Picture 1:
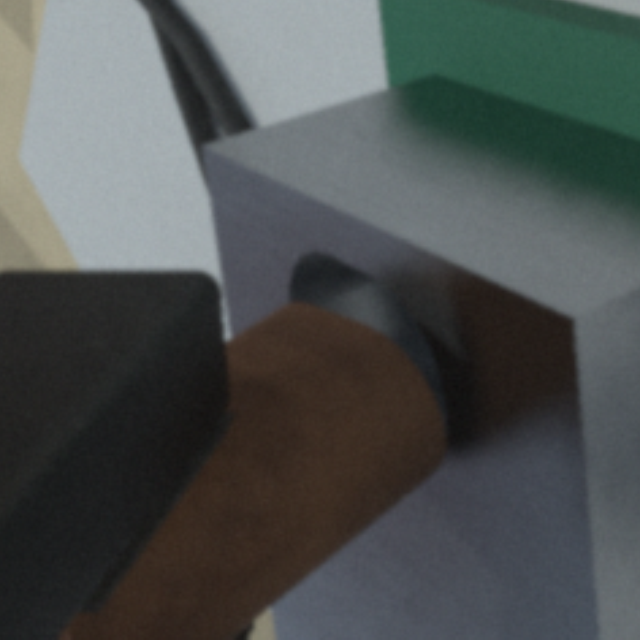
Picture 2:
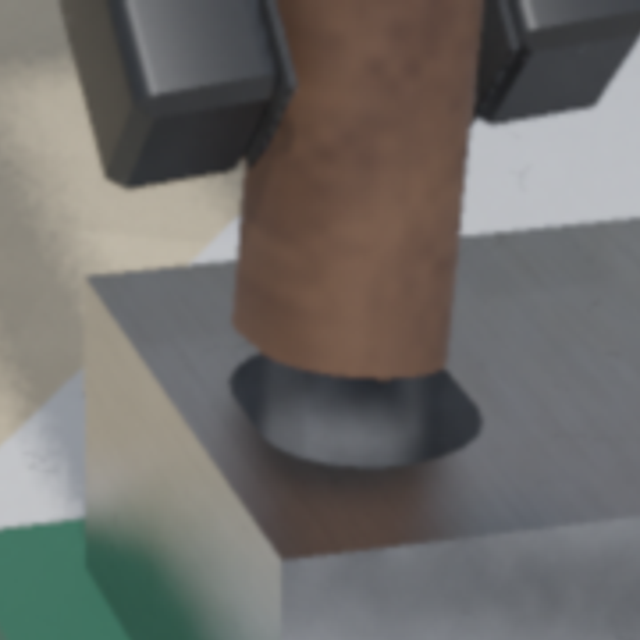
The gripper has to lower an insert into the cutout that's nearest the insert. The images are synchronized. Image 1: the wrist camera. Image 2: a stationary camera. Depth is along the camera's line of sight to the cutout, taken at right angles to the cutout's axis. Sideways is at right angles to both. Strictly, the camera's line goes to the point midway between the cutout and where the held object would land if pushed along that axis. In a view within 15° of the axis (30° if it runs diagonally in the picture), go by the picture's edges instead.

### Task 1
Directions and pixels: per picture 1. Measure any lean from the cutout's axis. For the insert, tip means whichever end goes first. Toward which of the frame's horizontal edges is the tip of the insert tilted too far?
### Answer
Toward the top edge
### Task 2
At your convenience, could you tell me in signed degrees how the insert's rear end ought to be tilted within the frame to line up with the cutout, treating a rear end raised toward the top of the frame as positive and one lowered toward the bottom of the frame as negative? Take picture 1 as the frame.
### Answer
+10°
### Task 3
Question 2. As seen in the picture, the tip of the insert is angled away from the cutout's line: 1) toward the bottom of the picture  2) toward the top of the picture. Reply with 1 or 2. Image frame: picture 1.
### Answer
2
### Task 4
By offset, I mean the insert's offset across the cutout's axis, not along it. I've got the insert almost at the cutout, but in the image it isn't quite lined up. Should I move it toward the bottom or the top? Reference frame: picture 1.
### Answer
top
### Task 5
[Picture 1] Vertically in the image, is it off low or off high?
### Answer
Low
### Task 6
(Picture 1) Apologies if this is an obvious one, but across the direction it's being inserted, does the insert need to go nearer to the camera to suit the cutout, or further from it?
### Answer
further
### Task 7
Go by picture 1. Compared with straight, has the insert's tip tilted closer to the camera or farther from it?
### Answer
Farther from the camera.
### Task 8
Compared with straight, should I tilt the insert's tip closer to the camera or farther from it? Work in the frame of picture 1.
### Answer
Closer to the camera.
